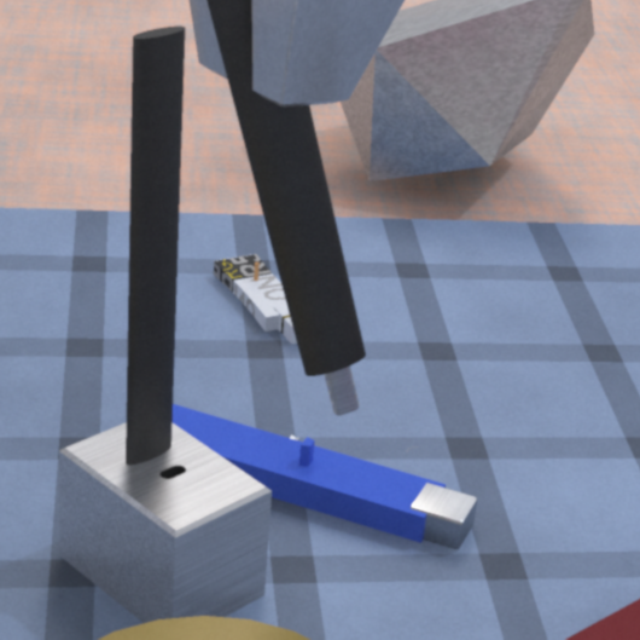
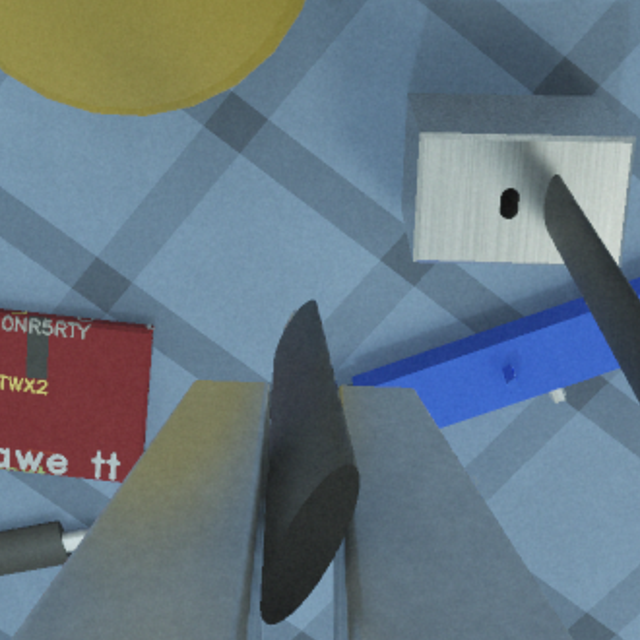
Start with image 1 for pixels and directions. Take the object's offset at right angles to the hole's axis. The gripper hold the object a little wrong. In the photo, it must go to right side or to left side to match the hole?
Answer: Left side

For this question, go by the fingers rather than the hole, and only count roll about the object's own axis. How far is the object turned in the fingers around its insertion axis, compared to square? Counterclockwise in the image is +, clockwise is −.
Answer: -28°

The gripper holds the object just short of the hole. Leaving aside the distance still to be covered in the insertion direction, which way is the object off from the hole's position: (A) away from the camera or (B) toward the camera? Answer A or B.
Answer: B

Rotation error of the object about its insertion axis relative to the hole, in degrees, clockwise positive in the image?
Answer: +28

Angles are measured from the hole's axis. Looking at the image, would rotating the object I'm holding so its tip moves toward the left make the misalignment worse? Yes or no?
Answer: No

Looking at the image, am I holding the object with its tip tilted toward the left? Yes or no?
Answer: No

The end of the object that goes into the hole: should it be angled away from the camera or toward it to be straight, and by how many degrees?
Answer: Toward the camera, 13°

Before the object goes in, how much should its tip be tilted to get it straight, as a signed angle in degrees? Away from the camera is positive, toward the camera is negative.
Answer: -13°

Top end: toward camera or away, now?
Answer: toward
